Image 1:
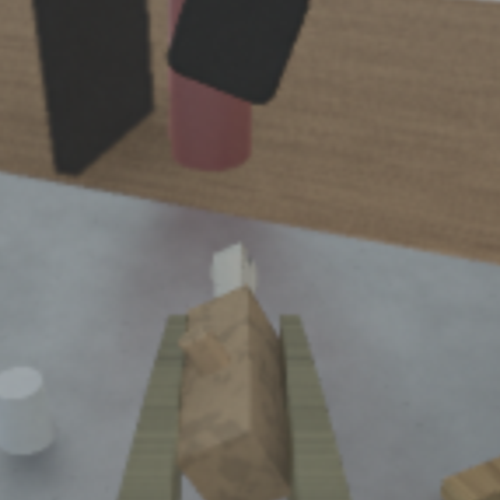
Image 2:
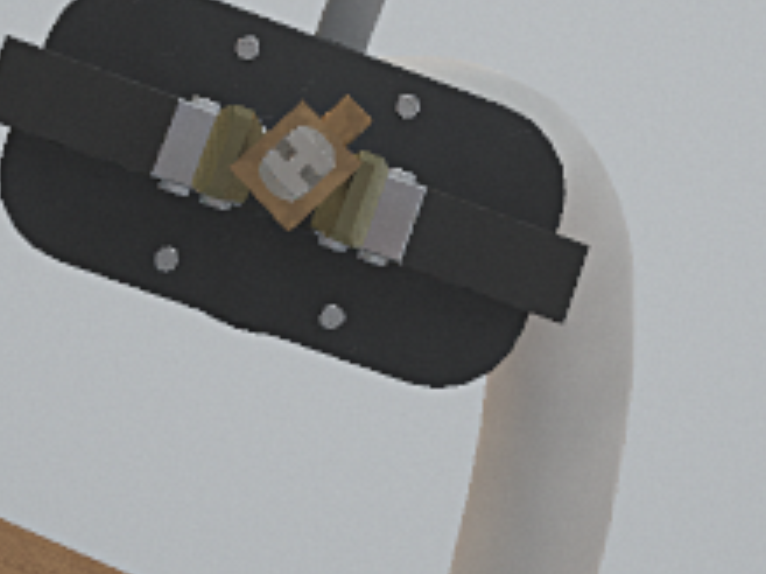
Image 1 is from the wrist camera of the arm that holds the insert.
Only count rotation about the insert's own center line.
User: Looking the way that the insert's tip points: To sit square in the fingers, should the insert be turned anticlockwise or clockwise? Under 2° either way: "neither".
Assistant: clockwise
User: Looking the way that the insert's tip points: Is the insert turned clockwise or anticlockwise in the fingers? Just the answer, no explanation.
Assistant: anticlockwise
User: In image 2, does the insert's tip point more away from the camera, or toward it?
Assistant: toward
